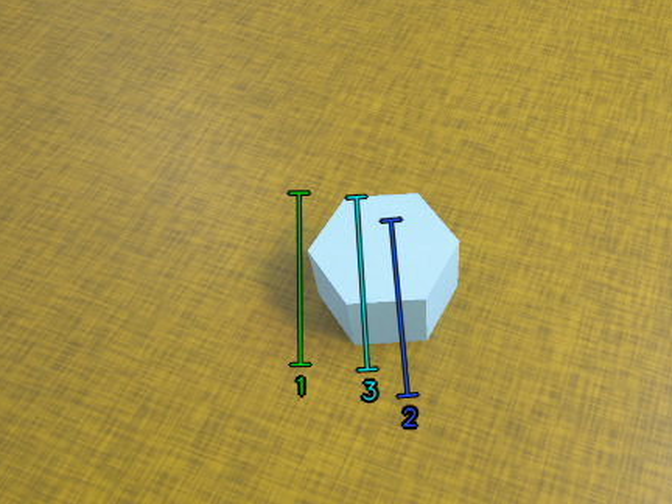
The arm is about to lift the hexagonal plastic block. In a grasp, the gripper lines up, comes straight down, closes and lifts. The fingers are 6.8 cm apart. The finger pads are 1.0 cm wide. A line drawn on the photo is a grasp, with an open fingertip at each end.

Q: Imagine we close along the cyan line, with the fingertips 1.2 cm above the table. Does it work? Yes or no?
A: Yes
